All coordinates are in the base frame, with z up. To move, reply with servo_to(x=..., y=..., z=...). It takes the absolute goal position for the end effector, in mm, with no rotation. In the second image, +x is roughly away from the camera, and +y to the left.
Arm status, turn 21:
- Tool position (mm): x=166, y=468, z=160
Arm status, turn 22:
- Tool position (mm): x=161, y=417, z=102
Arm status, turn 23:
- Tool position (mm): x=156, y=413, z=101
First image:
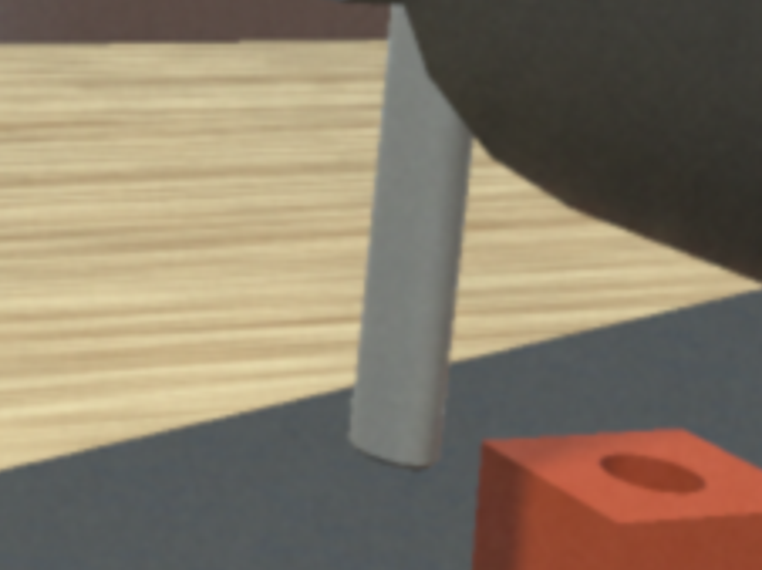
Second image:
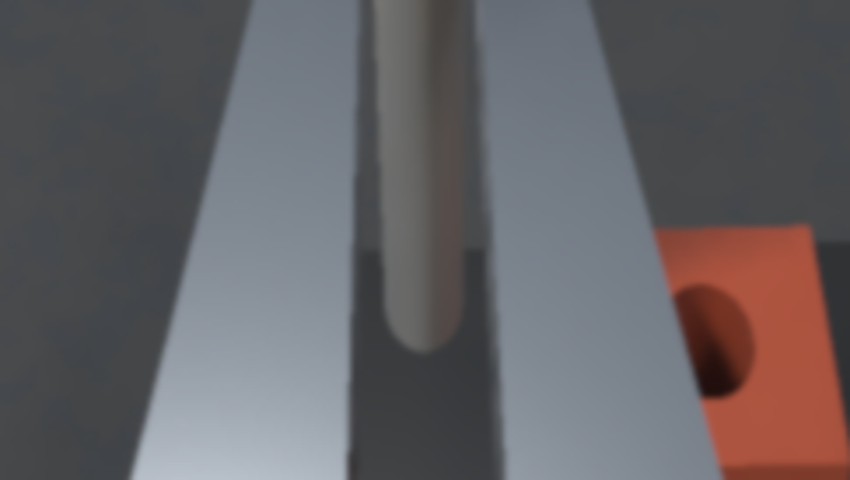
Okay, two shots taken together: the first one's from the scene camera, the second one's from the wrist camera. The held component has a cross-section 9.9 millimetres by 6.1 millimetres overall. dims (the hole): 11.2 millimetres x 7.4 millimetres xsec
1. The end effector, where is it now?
x=156, y=413, z=101
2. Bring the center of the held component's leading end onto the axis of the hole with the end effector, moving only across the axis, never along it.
servo_to(x=151, y=391, z=101)
